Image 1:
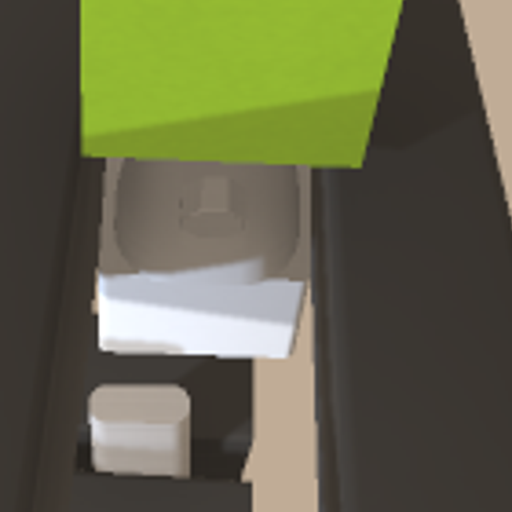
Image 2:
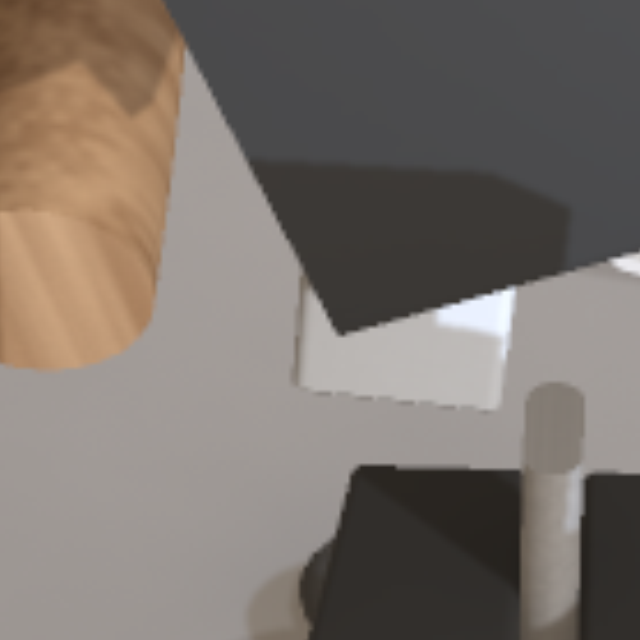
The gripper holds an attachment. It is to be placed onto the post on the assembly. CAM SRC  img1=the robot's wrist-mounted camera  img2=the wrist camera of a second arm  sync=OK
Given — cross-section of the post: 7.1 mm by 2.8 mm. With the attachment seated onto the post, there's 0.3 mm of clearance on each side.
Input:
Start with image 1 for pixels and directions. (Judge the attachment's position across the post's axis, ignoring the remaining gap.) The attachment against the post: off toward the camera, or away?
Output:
away
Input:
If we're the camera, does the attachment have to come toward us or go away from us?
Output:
toward us
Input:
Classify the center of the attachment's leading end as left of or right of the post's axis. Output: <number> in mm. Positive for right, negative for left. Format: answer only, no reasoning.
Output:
4.3
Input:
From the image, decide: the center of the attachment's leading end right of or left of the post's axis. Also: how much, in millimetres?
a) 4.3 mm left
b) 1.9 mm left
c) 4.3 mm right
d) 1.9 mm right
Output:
c
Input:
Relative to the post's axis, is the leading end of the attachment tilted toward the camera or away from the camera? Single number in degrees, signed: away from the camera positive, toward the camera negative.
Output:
6
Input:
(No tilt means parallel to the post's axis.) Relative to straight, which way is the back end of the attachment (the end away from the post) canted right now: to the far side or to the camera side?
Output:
Camera side
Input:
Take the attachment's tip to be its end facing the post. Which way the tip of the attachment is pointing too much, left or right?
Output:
It points too much to the left.
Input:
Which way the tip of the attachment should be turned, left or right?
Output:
It should be turned to the right.
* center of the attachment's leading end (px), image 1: [198, 292]
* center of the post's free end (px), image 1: [139, 404]
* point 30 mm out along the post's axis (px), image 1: [129, 179]
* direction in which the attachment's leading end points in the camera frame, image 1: [-0.09, 0.60, 0.80]
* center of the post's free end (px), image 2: [554, 427]
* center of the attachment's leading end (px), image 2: [406, 323]
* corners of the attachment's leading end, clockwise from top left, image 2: [323, 238], [511, 260], [499, 416], [290, 393]
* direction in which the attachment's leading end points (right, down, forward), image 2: [-0.12, 0.86, 0.50]
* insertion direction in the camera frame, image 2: [-0.02, 0.84, 0.54]
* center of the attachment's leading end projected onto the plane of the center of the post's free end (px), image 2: [407, 374]
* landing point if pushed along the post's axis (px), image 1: [198, 311]
